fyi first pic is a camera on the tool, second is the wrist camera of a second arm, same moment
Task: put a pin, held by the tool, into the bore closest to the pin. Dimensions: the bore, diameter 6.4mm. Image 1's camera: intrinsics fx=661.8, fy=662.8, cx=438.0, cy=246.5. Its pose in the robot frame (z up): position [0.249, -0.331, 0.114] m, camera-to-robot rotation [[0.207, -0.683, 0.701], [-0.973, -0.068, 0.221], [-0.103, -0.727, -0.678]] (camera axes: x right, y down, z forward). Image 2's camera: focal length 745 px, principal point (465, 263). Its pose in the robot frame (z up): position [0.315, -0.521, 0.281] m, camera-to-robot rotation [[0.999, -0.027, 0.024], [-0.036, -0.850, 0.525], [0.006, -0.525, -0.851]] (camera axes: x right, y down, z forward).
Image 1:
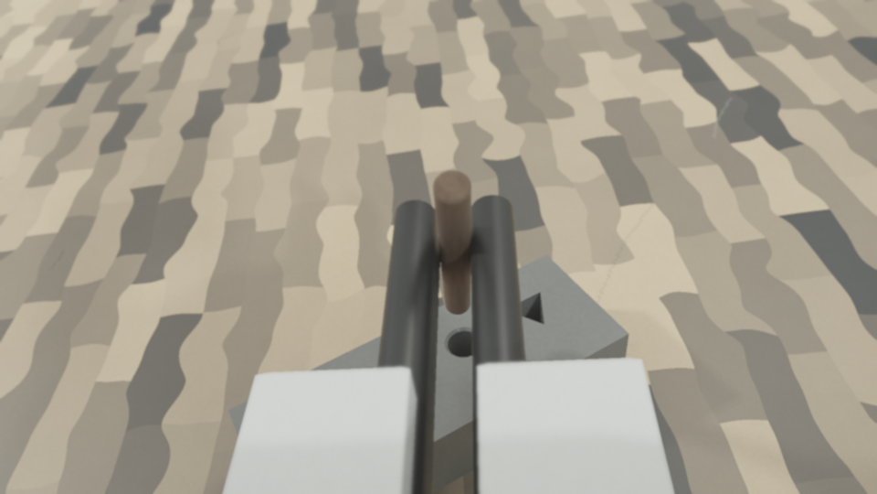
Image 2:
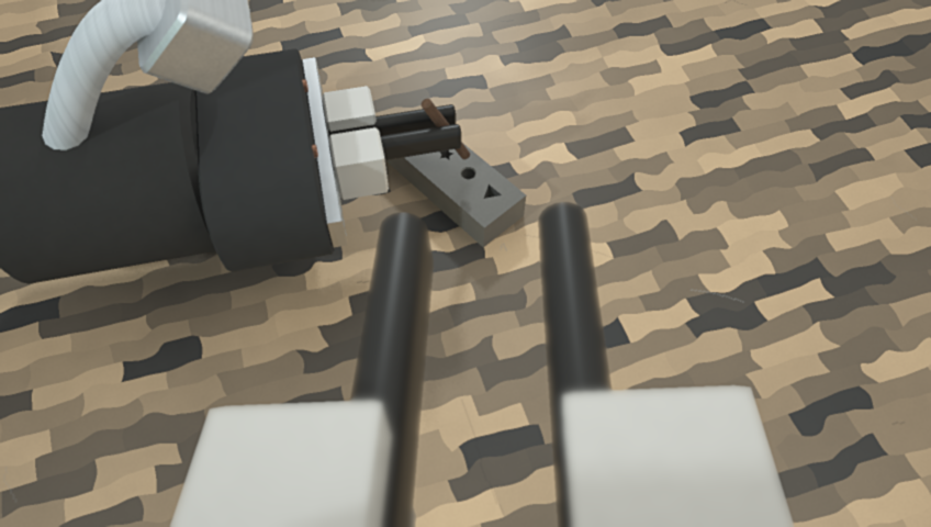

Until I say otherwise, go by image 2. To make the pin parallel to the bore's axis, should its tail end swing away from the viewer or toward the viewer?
away

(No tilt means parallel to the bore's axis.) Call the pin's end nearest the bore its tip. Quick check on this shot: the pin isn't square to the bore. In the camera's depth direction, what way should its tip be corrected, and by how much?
Toward the camera, 9.4°

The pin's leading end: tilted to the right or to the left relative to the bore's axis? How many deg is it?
right, 21.8°

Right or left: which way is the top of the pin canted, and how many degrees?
Left, 21.8 degrees

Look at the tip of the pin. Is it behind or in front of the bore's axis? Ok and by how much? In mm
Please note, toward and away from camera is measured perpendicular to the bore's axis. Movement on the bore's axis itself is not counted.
in front, 0.2 mm
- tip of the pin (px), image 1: (457, 303)
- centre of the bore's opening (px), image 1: (463, 342)
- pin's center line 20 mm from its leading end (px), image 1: (455, 259)
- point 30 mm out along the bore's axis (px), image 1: (449, 222)
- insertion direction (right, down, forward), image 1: [0.10, 0.73, 0.68]
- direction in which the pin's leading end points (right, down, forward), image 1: [0.04, 0.40, 0.92]
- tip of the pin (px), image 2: (465, 155)
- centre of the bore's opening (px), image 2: (468, 173)
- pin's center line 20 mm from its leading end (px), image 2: (448, 132)
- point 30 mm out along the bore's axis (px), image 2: (468, 127)
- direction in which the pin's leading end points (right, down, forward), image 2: [0.37, 0.36, 0.86]
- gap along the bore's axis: 12.4 mm
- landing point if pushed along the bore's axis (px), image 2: (465, 173)
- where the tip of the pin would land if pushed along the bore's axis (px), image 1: (463, 347)

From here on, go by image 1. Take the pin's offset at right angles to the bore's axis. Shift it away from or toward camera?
Away

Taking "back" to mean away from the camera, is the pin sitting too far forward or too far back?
too far forward
